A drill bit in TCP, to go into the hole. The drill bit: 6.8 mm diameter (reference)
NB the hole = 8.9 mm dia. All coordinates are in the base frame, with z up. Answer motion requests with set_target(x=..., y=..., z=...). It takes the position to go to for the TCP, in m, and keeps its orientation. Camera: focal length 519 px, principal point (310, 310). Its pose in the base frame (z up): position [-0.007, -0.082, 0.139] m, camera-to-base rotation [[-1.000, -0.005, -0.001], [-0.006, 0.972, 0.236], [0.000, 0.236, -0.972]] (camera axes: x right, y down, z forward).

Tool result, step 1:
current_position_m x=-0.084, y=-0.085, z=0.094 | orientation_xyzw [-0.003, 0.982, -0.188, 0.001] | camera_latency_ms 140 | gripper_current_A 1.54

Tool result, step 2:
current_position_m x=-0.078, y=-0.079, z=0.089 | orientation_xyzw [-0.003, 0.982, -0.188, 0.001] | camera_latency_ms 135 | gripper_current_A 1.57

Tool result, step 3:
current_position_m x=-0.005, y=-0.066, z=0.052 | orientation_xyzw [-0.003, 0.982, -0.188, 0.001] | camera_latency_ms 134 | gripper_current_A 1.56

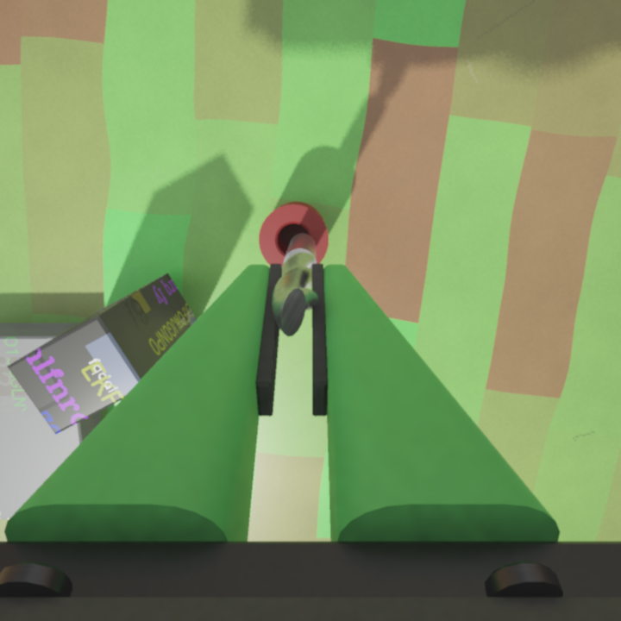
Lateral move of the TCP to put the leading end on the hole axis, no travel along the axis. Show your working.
Now at x=-0.005, y=-0.066, z=0.052
Move by x=0.002, y=-0.001, z=0.000
x: -0.005 + 0.002 = -0.003
y: -0.066 - 0.001 = -0.067
z: 0.052 + 0.000 = 0.052
Answer: set_target(x=-0.003, y=-0.067, z=0.052)
